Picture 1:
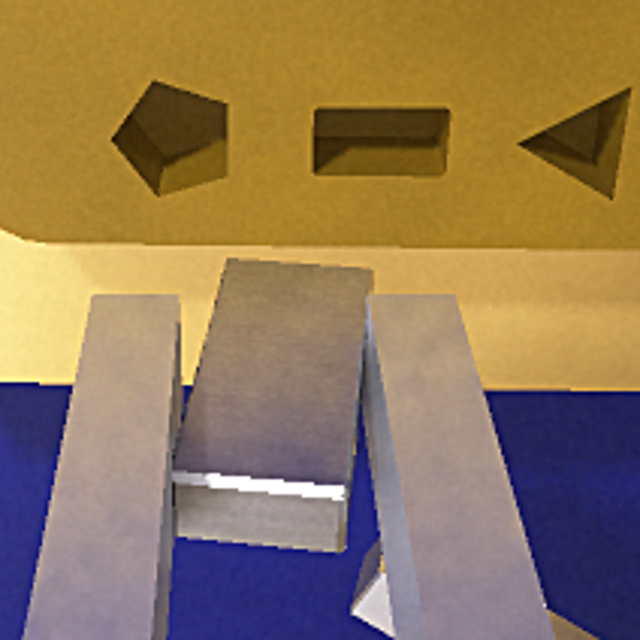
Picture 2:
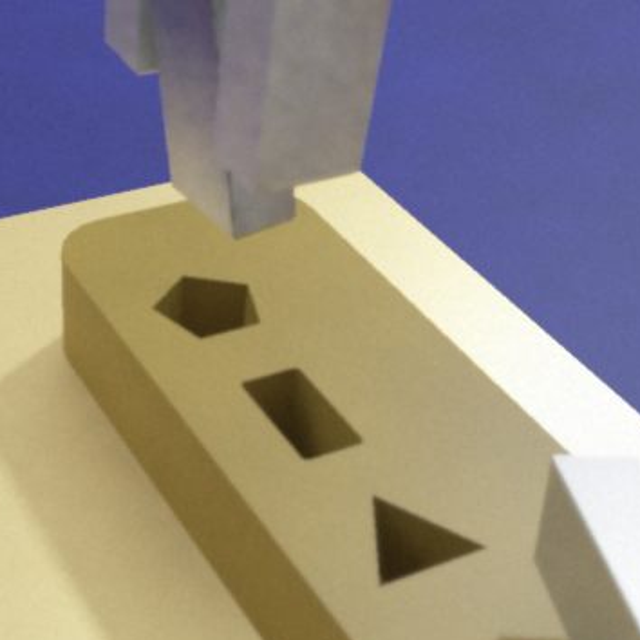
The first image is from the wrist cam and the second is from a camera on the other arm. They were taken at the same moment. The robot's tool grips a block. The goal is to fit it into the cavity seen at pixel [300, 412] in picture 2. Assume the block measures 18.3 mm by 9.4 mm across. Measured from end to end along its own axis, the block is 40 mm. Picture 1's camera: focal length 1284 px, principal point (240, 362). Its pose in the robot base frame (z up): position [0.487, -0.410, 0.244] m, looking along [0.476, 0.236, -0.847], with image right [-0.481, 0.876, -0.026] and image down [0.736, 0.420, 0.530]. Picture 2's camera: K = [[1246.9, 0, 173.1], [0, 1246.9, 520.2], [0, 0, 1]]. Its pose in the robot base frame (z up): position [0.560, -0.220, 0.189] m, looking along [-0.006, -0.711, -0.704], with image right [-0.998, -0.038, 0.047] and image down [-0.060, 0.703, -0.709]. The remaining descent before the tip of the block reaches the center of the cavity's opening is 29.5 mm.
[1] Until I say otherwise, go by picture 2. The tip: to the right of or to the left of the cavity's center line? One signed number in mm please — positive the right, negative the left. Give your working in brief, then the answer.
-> Tip at (232, 205), cavity at (300, 412)
Gap along the axis ≈ 29.5 mm
Pushed straight in, it lands at (216, 379)
Its miss has a component of 87.3 px to the left
Scale that way ≈ 6.73 px/mm
Offset = 87.3 / 6.73 = 13.0 mm
=> -13.0
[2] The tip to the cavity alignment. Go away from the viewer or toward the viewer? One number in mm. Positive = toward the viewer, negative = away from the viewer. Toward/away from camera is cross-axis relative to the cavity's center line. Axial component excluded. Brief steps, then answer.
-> Picture 2: tip at (232, 205), cavity at (300, 412)
Picture 1: tip at (299, 290), cavity at (380, 142)
Let g be the gap along the axis, d the offset away from picture 2's camera, and s the offset to the right in picture 2
s ≈ -13.0 mm
In picture 2 it looks 25.9 mm out along the axis: 0.78 g + 0.63 d + 0.03 s = 25.9
In picture 1 it looks 16.1 mm out along the axis: 0.39 g - 0.67 d - 0.64 s = 16.1
Solving: g = 29.3 mm, d = 5.4 mm
=> 5.4
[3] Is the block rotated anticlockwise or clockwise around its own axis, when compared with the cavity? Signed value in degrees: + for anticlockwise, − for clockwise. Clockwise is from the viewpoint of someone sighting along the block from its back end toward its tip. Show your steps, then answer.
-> Across its tip, its midline runs from (205, 215) to (259, 196)
Matched to the cavity, that would run from (205, 215) to (259, 196)
So it's rolled about 0°
=> 0
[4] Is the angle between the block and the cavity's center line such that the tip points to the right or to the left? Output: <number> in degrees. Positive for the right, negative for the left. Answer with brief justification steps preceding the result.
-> Tip at (232, 205)
20 mm back along its center line: (219, 58)
If it were straight, that would be at (245, 61)
The difference has a component of 26.6 px to the left
At about 8.12 px/mm, that's 26.6 / 8.12 = 3.3 mm
Its back end leans asin(3.3 / 20) = 9° that way, so its tip points to the right
=> 9
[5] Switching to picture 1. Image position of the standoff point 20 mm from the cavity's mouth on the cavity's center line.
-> (390, 202)
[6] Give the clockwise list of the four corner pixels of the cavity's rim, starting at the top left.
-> (313, 106), (451, 108), (445, 177), (311, 175)
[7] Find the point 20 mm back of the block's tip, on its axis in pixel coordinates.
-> (280, 392)
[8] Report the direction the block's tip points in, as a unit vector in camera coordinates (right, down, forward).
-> [0.15, -0.62, 0.77]
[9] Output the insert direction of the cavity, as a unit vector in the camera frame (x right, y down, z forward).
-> [0.03, -0.53, 0.85]
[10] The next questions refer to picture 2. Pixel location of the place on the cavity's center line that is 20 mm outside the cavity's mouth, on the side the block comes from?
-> (318, 298)
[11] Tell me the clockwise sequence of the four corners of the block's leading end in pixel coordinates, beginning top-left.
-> (176, 191), (229, 173), (291, 221), (236, 241)
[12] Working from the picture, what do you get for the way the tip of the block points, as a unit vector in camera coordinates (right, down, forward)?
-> [0.11, 0.74, 0.66]
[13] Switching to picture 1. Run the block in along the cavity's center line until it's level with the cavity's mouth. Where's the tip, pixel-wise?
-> (296, 192)
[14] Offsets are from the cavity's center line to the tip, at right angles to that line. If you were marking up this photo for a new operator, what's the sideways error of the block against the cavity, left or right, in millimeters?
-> Left, 12.6 mm
